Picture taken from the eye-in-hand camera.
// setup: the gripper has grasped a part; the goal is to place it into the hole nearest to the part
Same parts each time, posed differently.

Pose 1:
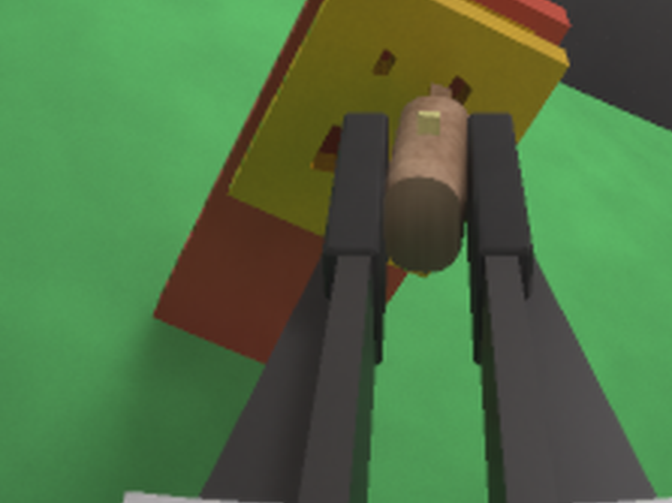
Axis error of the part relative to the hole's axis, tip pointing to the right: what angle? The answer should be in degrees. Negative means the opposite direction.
5
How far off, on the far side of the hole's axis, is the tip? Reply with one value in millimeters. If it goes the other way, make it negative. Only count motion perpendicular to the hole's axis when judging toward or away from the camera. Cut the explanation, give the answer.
-0.7
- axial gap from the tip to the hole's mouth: 2.7 mm

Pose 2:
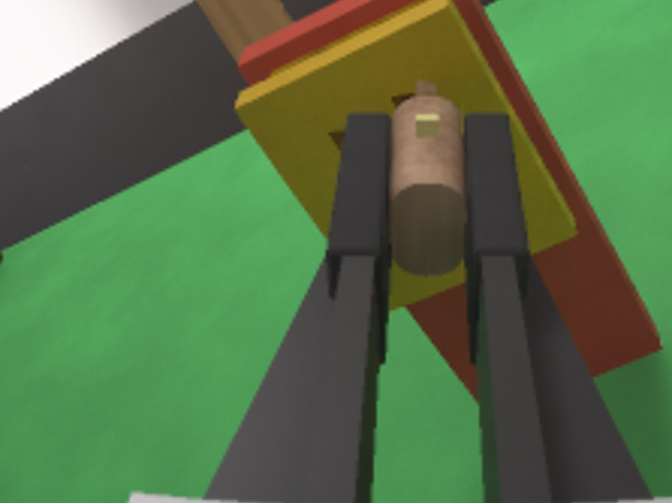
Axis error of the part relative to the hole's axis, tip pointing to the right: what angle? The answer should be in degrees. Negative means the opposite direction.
0
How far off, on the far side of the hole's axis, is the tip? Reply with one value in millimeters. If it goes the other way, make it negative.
-2.4
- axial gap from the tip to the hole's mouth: 0.4 mm

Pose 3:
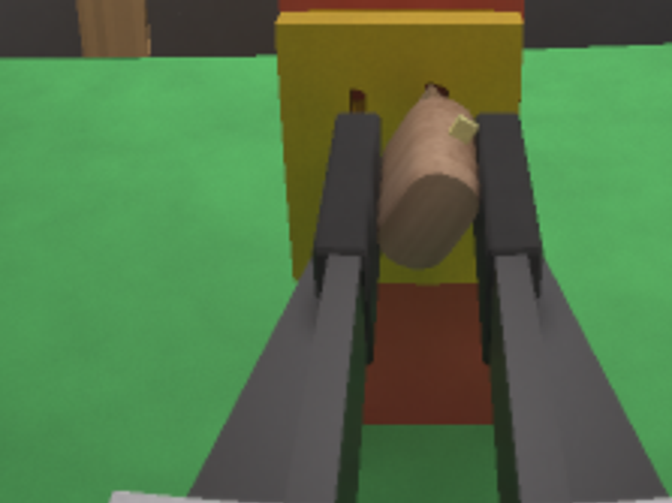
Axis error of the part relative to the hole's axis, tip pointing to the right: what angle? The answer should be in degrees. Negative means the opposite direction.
0
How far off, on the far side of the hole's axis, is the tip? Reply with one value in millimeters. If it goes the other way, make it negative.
-0.5
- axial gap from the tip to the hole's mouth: 2.0 mm
